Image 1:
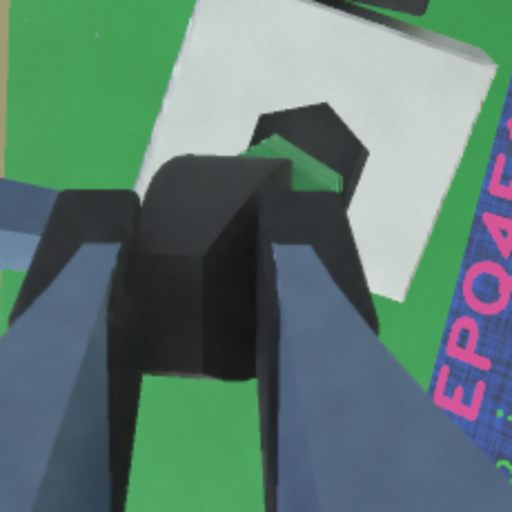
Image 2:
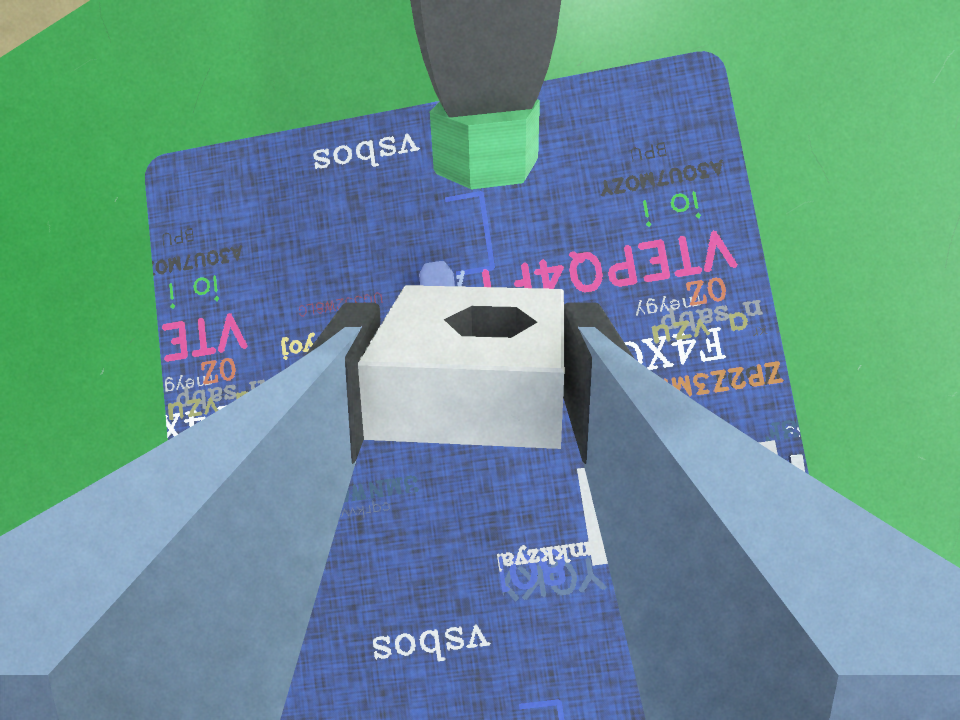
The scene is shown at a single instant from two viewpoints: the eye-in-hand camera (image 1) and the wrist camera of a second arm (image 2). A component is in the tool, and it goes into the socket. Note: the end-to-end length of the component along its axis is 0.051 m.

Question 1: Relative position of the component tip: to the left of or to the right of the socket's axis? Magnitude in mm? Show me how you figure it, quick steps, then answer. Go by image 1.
Tip at [275, 209], socket at [303, 164]
Gap along the axis ≈ 31.0 mm
Pushed straight in, it lands at [269, 153]
Its miss has a component of 34.1 px to the left
Scale that way ≈ 7.04 px/mm
Offset = 34.1 / 7.04 = 4.8 mm
Answer: 4.8 mm left
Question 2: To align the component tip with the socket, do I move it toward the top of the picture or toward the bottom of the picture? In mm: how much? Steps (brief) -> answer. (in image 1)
Tip at [275, 209], socket at [303, 164]
Gap along the axis ≈ 31.0 mm
Pushed straight in, it lands at [269, 153]
Its miss has a component of 11.8 px toward the top of the picture
Scale that way ≈ 6.9 px/mm
Offset = 11.8 / 6.9 = 1.7 mm
Answer: 1.7 mm down
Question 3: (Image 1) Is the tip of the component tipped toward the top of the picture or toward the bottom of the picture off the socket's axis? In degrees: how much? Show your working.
Tip at [275, 209]
50 mm back along its center line: [173, 310]
If it were straight, that would be at [291, 347]
The difference has a component of 32.5 px toward the top of the picture
At about 10.19 px/mm, that's 32.5 / 10.19 = 3.2 mm
Its back end leans asin(3.2 / 50) = 4° that way, so its tip points toward the bottom of the picture
Answer: 4 degrees down
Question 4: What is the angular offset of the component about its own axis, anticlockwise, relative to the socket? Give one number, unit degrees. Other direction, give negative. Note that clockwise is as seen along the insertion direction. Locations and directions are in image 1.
19
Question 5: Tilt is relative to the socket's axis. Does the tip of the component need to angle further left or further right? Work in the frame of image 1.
Further left
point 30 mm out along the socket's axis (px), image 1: [314, 220]
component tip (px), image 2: [486, 168]
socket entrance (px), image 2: [490, 320]
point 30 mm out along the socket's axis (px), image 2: [489, 168]
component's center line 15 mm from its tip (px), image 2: [484, 80]
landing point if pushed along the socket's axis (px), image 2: [487, 330]
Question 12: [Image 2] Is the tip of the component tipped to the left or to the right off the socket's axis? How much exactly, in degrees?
1 degree right
